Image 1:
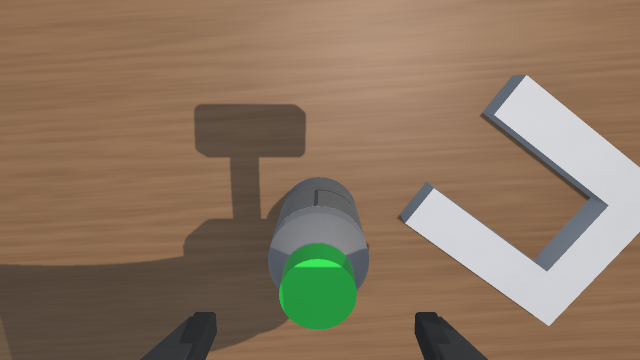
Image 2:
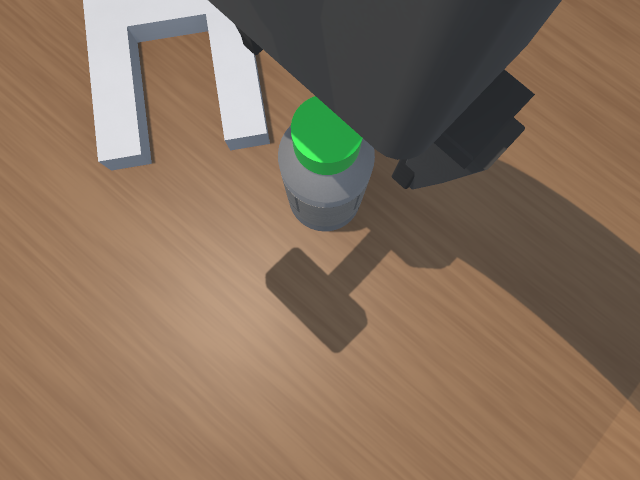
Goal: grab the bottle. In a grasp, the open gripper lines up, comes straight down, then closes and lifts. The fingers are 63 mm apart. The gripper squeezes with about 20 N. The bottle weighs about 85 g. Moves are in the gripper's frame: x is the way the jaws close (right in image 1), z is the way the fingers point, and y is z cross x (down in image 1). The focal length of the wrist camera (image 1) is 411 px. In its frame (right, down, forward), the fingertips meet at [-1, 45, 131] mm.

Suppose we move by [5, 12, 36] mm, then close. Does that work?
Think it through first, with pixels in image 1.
Open fingertips: [252, 299] and [405, 299]
Their height above the table: 77 mm
Way in: clear.
The fingers overlap it by 19 mm from their tips.
They meet a corner or a slope.
That's too steep for friction to hold.
Answer: No.
